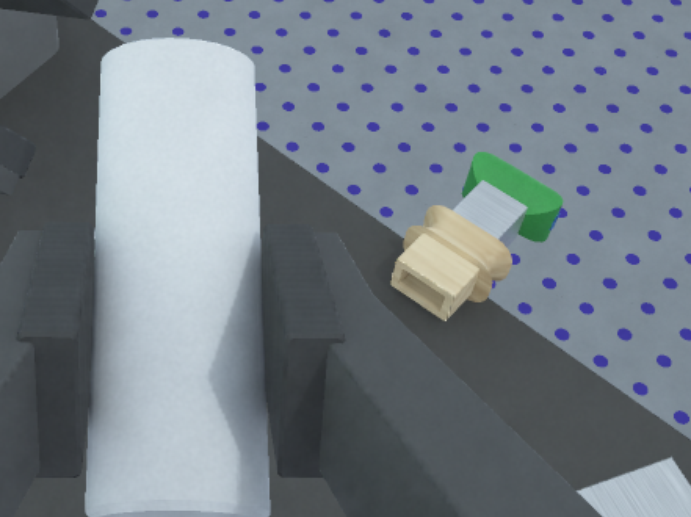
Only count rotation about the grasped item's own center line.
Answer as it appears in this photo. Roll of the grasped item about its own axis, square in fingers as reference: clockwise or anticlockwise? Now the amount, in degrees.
3 degrees clockwise
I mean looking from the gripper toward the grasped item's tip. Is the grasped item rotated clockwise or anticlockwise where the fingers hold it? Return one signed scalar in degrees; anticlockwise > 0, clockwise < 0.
-3
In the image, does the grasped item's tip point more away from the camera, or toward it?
Away
